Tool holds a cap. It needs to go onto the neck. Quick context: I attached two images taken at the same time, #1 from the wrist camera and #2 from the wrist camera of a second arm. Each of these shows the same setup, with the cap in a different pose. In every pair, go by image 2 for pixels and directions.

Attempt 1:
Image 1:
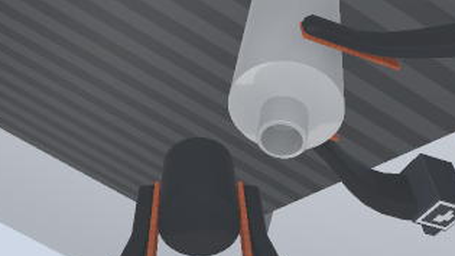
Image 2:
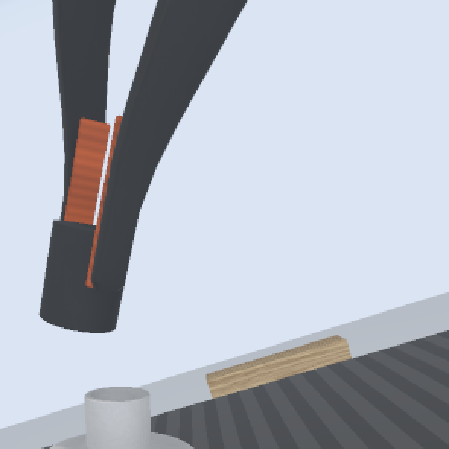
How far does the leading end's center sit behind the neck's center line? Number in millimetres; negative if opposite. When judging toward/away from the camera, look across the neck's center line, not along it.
+19.9
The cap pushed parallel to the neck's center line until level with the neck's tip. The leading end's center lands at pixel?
(80, 376)

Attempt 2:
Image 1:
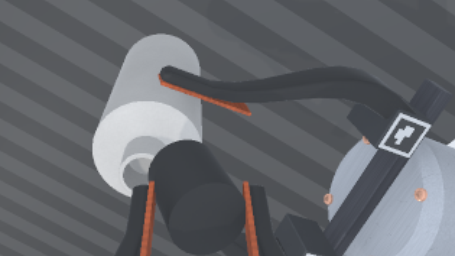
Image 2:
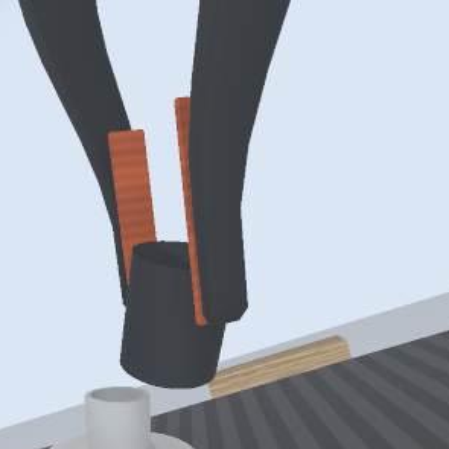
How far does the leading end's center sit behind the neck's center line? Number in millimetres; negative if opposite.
-7.6
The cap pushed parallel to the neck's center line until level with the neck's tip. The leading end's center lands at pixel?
(167, 401)

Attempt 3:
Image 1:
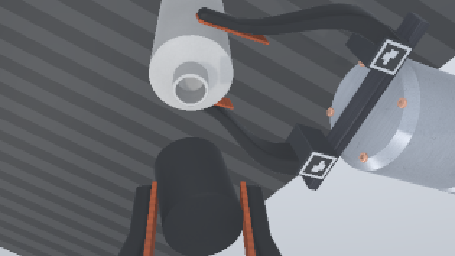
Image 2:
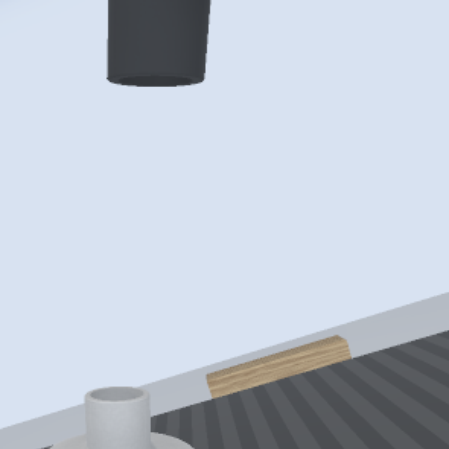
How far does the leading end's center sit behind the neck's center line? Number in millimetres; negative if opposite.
+4.6
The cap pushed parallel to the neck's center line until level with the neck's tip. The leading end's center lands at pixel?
(159, 387)

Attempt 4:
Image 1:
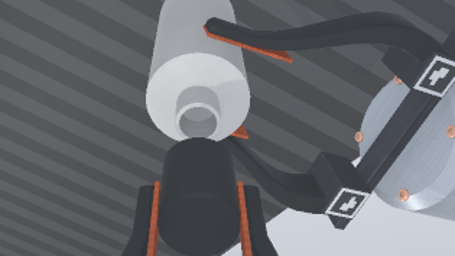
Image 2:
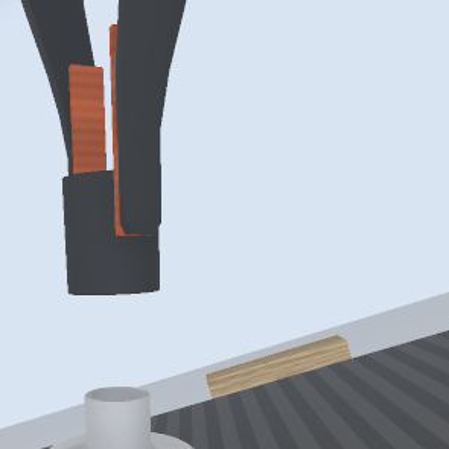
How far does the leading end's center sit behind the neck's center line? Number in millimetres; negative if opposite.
0.0
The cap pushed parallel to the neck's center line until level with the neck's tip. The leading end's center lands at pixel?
(117, 393)

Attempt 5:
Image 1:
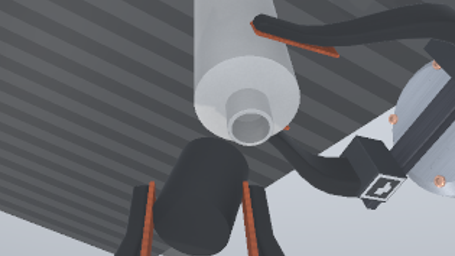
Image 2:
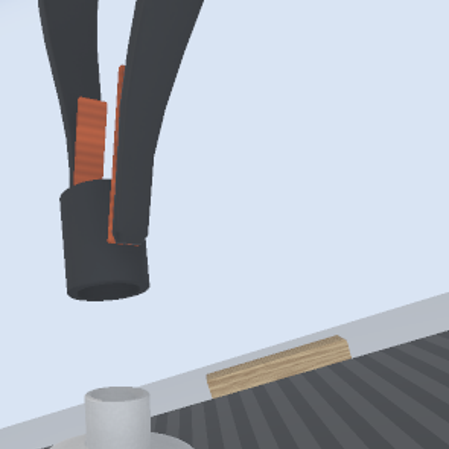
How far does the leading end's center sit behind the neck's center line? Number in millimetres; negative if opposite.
+12.8
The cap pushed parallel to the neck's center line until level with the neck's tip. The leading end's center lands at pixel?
(111, 381)
